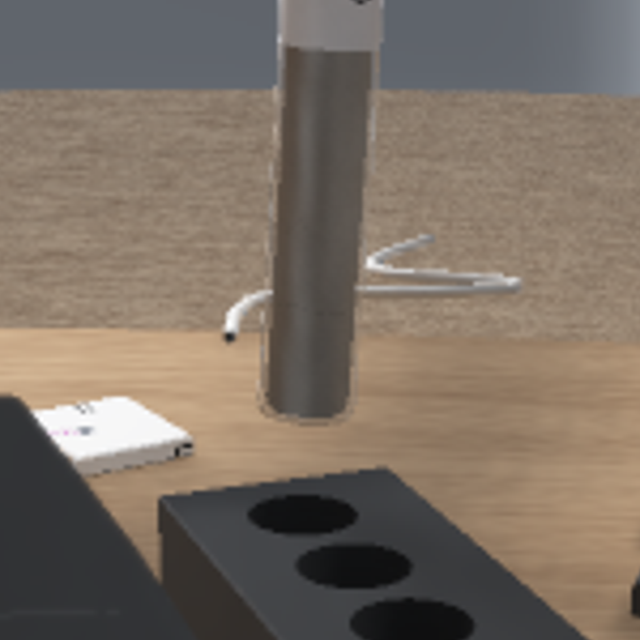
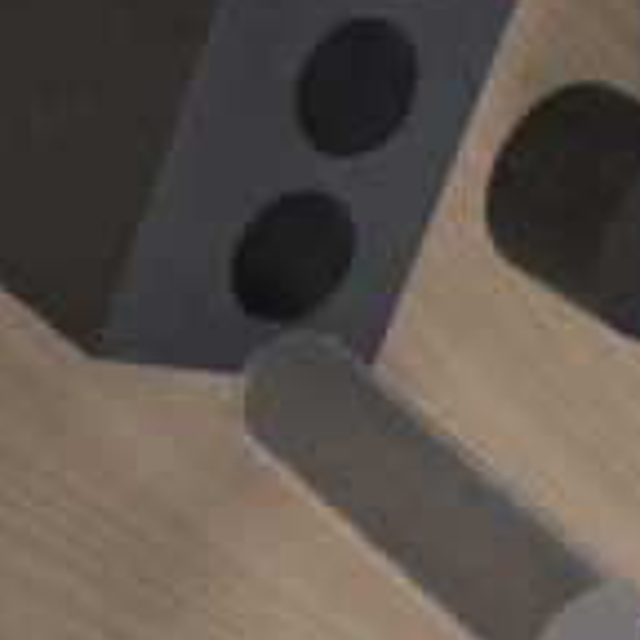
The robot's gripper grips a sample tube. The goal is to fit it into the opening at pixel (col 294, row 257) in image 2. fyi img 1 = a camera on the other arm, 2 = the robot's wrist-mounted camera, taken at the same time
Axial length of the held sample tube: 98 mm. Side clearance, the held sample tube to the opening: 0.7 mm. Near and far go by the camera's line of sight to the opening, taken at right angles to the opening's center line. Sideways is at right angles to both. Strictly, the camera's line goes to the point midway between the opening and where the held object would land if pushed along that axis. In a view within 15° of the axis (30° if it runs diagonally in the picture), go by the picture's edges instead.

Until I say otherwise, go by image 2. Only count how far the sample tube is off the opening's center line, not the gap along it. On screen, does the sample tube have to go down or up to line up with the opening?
Up
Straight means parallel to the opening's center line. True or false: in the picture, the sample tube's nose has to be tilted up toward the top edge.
False
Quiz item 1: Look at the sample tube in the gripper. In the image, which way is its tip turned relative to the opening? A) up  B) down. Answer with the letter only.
A
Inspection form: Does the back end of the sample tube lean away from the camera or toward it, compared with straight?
The back end leans 4° toward the camera.
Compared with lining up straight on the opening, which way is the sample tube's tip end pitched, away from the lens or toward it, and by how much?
Away from the lens, 4°
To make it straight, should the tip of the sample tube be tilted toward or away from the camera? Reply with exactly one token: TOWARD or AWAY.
TOWARD
